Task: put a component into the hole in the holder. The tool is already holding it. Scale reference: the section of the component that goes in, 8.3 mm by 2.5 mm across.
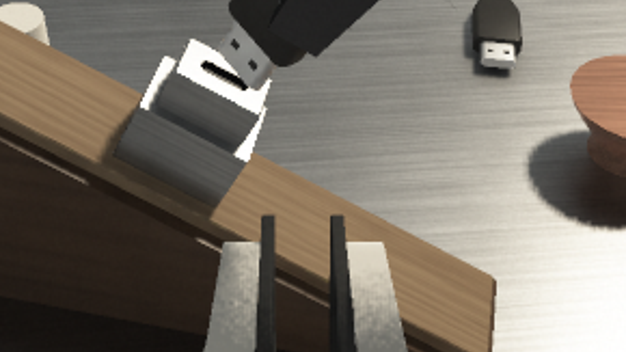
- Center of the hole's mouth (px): x=224, y=75
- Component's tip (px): x=238, y=68
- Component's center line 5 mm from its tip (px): x=256, y=43
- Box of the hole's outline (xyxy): [200, 60, 248, 90]
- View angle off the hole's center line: 50.0°
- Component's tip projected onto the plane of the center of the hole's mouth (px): x=172, y=174
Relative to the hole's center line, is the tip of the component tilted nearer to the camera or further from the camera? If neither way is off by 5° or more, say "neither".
neither
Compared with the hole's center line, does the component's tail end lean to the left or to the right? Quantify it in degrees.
2.4° right
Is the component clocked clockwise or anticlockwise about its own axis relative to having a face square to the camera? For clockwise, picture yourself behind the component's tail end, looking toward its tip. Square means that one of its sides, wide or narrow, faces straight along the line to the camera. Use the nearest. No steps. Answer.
Clockwise
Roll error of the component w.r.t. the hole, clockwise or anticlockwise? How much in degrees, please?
30.0° clockwise
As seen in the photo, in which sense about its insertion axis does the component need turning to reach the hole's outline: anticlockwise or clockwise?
anticlockwise
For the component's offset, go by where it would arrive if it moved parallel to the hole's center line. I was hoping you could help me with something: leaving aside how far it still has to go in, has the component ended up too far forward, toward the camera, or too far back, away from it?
forward
